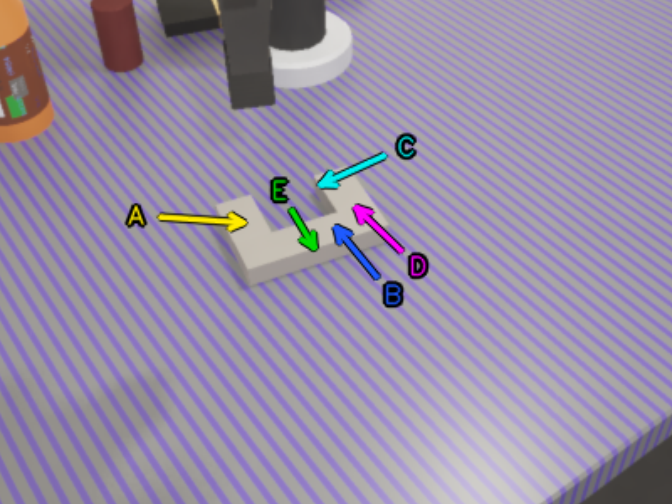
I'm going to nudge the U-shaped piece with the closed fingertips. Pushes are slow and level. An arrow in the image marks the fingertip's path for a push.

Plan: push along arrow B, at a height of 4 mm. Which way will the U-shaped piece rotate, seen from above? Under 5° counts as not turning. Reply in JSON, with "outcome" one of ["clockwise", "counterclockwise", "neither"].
{"outcome": "counterclockwise"}
